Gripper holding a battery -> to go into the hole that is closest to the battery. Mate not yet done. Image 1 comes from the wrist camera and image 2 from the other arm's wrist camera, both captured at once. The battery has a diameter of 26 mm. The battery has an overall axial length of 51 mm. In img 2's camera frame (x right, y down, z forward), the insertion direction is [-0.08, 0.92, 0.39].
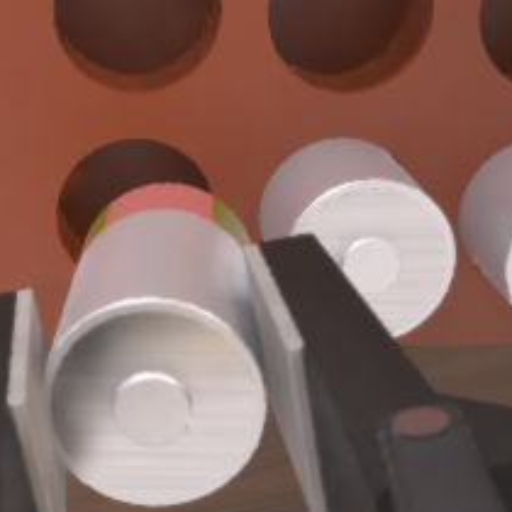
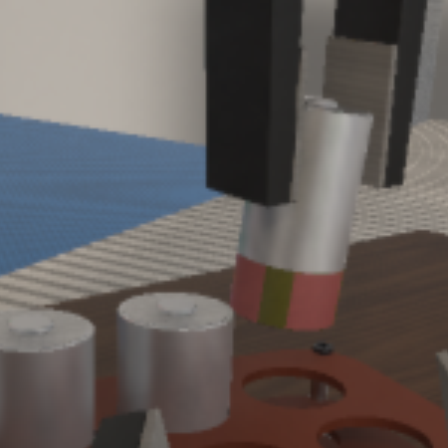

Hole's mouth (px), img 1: [136, 216]
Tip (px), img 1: [167, 265]
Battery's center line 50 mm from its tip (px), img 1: [152, 406]
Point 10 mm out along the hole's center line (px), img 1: [138, 235]
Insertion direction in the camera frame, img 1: [-0.04, -0.34, 0.94]
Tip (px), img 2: [281, 313]
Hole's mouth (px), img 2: [293, 386]
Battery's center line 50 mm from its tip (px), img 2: [317, 104]
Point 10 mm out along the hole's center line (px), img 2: [296, 349]
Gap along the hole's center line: 19.4 mm
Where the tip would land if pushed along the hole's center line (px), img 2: [276, 386]
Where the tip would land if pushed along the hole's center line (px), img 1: [160, 226]
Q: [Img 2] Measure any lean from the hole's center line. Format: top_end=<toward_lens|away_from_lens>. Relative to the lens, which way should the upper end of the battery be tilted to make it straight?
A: top_end=toward_lens
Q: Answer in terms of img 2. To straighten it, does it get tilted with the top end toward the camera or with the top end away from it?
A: Top toward
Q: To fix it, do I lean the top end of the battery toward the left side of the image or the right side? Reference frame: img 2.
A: Left side
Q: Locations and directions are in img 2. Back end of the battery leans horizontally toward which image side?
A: Right
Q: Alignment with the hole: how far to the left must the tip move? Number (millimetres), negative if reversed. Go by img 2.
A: -4.4
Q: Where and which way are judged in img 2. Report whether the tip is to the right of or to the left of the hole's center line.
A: Left
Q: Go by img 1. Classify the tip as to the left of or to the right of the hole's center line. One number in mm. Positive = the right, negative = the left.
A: 3.7
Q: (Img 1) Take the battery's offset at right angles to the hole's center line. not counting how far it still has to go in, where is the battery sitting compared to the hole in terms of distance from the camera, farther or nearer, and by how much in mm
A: farther, 2.4 mm
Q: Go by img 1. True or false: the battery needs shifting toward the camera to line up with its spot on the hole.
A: True
